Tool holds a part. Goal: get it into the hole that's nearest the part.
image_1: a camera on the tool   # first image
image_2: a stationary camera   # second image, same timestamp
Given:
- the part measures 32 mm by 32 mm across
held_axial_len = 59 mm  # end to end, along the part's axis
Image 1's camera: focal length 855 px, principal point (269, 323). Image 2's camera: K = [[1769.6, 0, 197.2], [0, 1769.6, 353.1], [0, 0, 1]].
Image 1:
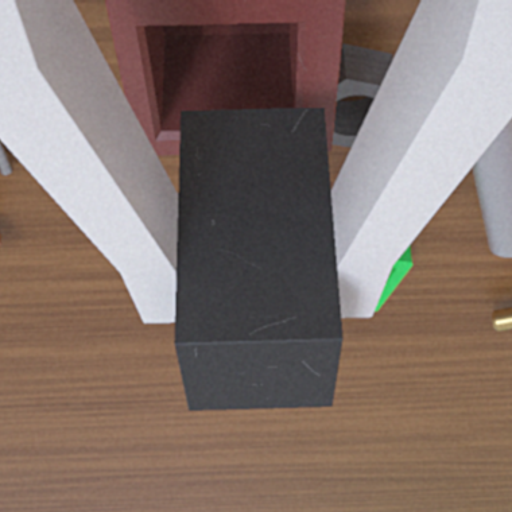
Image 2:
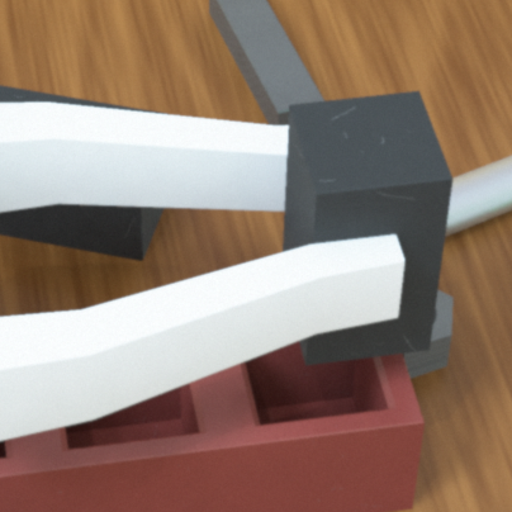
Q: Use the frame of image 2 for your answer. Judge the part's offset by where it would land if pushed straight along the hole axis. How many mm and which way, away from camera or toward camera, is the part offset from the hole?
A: 9.2 mm away from the camera.

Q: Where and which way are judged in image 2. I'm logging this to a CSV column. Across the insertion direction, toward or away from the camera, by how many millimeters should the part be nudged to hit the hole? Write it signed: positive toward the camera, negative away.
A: 9.2

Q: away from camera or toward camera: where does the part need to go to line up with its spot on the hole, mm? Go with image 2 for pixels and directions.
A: toward camera, 9.2 mm

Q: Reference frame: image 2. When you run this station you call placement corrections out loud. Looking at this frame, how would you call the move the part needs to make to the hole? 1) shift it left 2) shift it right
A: 1
